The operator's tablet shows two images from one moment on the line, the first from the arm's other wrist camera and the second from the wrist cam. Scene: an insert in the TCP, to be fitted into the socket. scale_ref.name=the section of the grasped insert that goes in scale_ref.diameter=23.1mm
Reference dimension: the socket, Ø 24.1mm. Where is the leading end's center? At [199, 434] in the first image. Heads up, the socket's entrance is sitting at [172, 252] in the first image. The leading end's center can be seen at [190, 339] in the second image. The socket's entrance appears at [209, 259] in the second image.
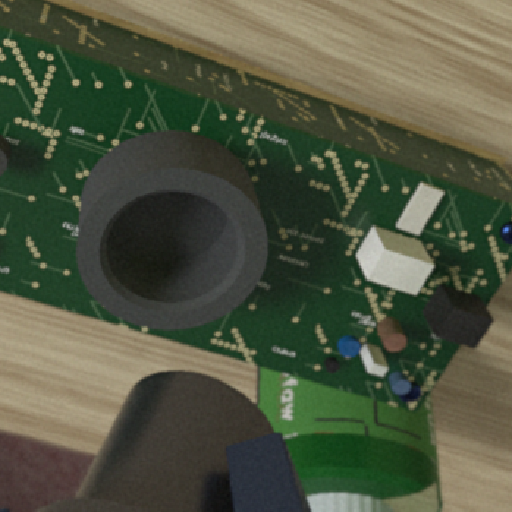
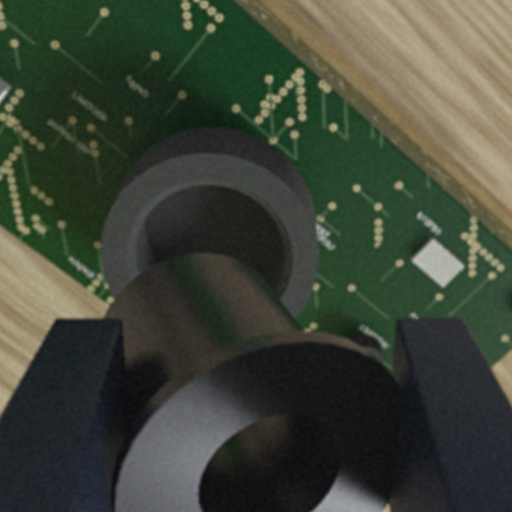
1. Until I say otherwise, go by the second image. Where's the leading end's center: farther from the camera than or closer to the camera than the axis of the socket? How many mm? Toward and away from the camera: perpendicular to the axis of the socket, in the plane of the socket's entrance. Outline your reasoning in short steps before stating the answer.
The second image: leading end at [190, 339], socket at [209, 259]
The first image: leading end at [199, 434], socket at [172, 252]
Let g be the gap along the axis, d the offset away from the second image's camera, and s the offset to the right in the second image
s ≈ -0.9 mm
In the second image it looks 9.9 mm out along the axis: 0.39 g + 0.92 d + 0.01 s = 9.9
In the first image it looks 25.6 mm out along the axis: 0.57 g - 0.82 d + 0.06 s = 25.6
Solving: g = 37.6 mm, d = -5.2 mm
Final answer: Closer, 5.2 mm
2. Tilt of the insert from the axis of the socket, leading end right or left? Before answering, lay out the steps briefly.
Leading end at [190, 339]
20 mm back along its center line: [246, 436]
If it were straight, that would be at [175, 430]
The difference has a component of 72.4 px right
At about 9.68 px/mm, that's 72.4 / 9.68 = 7.5 mm
Its back end leans asin(7.5 / 20) = 22° that way, so its leading end points left
Final answer: Left
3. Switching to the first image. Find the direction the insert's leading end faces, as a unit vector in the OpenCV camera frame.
[0.34, -0.41, 0.85]
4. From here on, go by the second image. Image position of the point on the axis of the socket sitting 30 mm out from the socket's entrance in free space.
[196, 348]
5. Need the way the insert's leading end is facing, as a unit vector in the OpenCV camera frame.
[-0.35, -0.51, 0.79]
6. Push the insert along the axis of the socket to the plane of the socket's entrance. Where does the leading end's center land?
[209, 228]
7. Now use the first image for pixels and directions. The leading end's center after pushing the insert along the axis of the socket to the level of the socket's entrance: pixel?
[181, 275]
